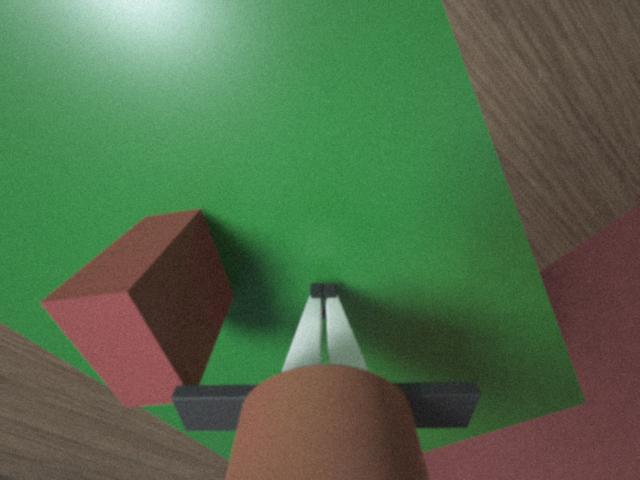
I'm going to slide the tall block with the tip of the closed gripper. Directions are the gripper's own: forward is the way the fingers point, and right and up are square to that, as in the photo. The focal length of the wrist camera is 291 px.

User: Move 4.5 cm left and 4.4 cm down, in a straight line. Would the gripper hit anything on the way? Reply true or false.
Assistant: false

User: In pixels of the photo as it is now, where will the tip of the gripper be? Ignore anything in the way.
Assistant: (262, 337)

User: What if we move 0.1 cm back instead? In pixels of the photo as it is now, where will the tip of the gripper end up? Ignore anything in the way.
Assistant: (323, 289)

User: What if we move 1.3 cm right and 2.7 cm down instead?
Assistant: (343, 318)
